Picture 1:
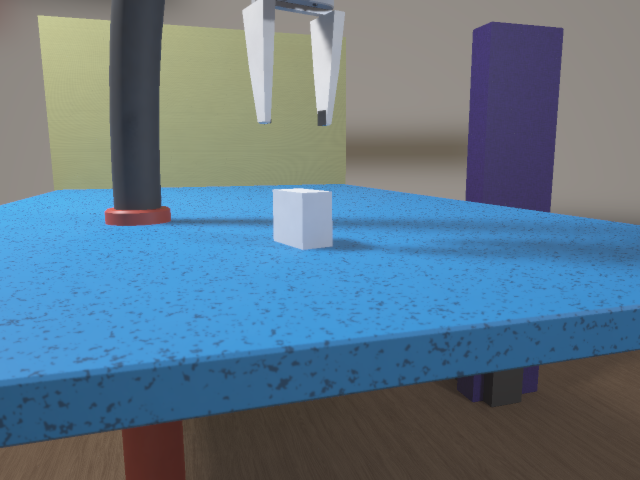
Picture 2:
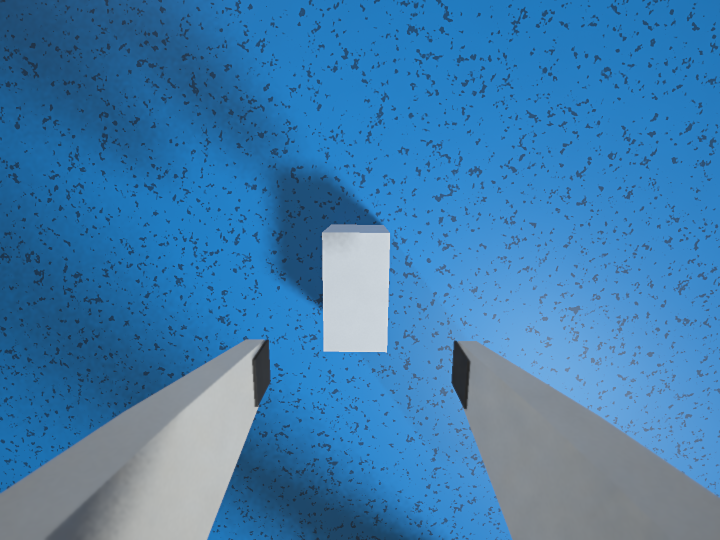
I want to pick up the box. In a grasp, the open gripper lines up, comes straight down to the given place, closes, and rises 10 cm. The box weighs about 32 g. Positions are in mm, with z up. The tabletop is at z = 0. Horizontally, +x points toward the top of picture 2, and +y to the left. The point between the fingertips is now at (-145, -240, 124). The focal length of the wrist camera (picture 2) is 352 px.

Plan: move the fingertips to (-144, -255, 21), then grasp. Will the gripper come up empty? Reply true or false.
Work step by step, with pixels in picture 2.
Open fingertips: (335, 286) and (435, 286)
Their height above the table: 21 mm
Way in: a finger hits the box at (329, 288).
Answer: true
